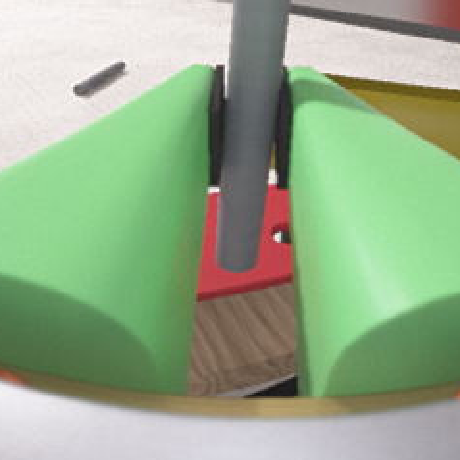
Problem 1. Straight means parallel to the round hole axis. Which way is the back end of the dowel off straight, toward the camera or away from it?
Toward the camera, by 10°.

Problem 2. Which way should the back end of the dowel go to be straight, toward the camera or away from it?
Away from the camera, by 10°.

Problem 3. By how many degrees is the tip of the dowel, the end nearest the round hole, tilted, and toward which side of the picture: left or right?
4° to the left

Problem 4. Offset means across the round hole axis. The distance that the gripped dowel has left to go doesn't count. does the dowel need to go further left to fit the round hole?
no

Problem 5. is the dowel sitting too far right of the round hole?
no

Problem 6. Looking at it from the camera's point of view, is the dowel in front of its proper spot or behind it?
front

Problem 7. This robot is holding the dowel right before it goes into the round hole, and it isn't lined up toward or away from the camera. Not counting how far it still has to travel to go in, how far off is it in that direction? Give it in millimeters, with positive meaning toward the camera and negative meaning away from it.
+22 mm
